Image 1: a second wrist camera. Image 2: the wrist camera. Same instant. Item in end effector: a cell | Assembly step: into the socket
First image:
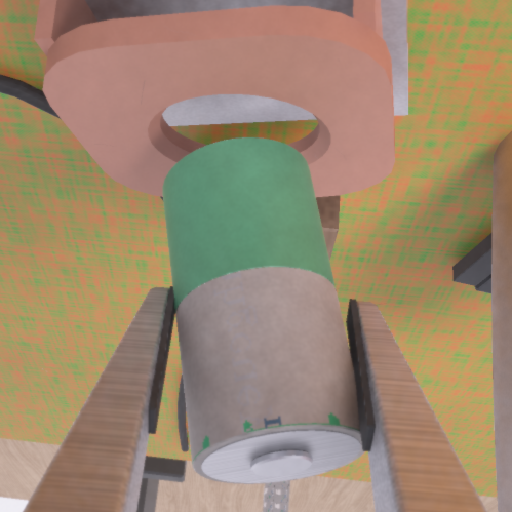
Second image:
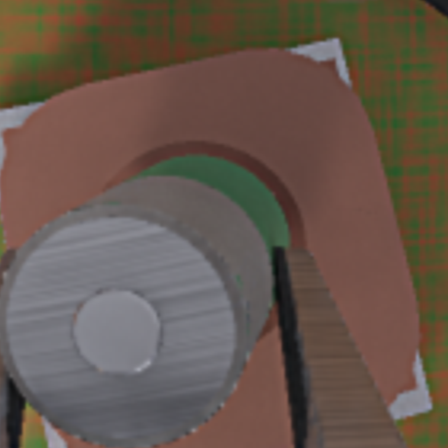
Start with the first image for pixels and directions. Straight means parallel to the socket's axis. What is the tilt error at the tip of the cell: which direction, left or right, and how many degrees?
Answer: Left, 10.7°
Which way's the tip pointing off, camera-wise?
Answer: Away from the camera.
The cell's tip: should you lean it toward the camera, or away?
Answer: toward
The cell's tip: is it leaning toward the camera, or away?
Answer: away
